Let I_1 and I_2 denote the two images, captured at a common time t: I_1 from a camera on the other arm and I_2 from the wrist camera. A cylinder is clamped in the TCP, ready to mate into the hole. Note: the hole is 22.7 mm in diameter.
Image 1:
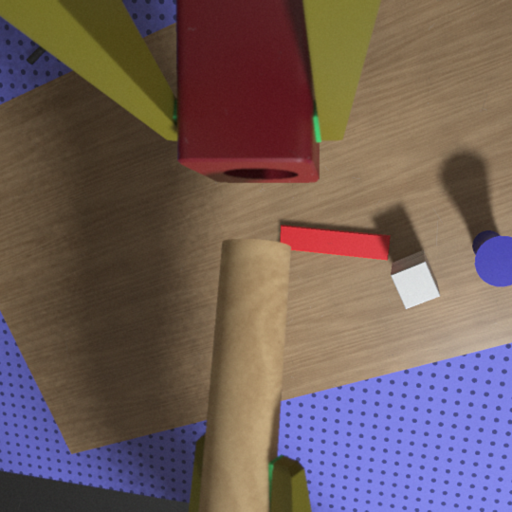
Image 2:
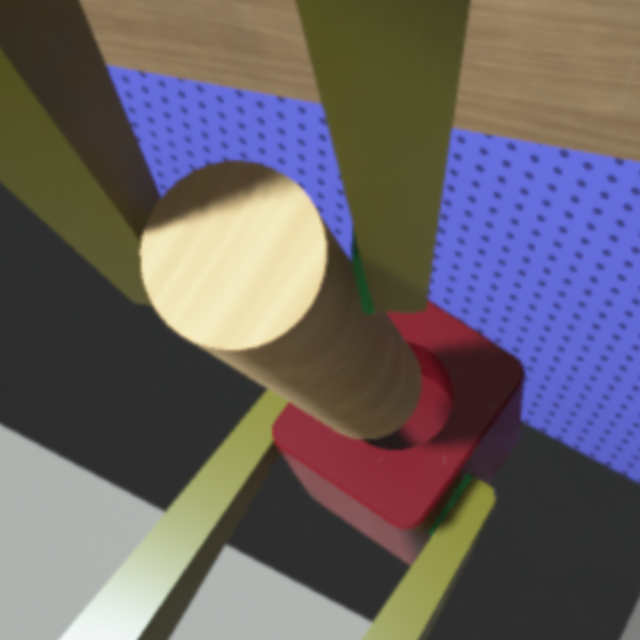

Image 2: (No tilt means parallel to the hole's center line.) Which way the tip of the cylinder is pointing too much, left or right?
It points too much to the right.

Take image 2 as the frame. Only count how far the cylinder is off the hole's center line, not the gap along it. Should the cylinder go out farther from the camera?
Yes

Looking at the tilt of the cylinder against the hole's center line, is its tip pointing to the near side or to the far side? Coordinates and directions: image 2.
Far side

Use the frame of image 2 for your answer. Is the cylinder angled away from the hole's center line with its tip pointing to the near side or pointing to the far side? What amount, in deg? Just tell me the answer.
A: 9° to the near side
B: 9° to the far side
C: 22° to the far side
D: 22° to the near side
B
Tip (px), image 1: (257, 245)
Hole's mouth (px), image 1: (261, 174)
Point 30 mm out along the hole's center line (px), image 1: (261, 272)
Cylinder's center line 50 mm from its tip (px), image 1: (243, 423)
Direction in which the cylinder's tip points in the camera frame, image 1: [0.05, -0.99, 0.15]
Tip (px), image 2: (366, 383)
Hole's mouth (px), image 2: (396, 395)
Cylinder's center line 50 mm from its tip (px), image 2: (299, 318)
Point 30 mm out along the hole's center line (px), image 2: (381, 336)
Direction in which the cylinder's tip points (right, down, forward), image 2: [0.09, 0.00, 1.00]
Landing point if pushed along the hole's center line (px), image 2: (378, 420)
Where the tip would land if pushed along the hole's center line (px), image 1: (256, 170)
